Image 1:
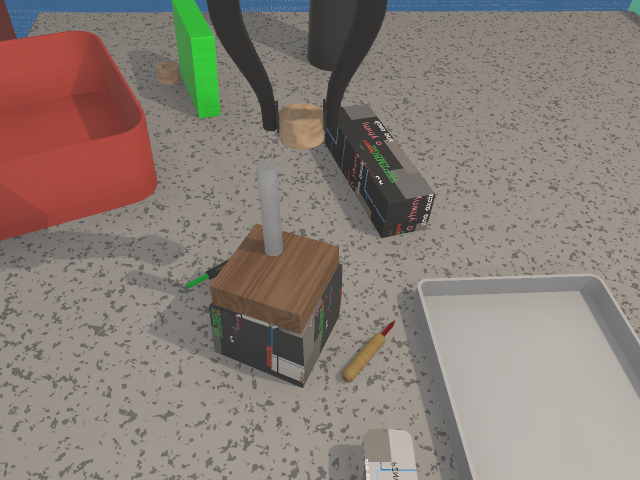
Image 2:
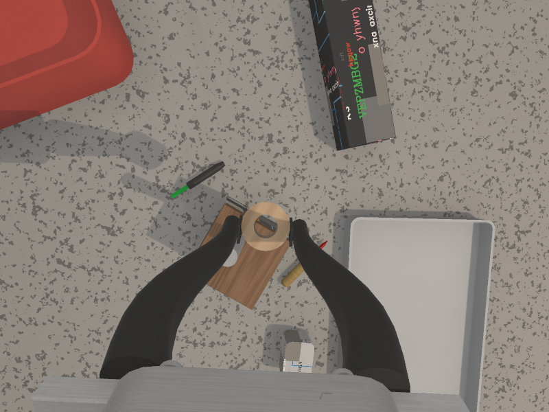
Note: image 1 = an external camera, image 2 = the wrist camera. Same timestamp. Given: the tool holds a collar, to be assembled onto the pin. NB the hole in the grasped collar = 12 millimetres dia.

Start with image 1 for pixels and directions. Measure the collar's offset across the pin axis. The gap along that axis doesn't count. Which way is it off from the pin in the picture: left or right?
Right
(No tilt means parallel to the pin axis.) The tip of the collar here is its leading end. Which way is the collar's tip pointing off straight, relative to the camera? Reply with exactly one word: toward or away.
toward
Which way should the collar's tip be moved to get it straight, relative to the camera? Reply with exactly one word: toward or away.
away
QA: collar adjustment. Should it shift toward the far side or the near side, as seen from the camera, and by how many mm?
Near side, 19.2 mm
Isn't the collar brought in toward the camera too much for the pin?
No
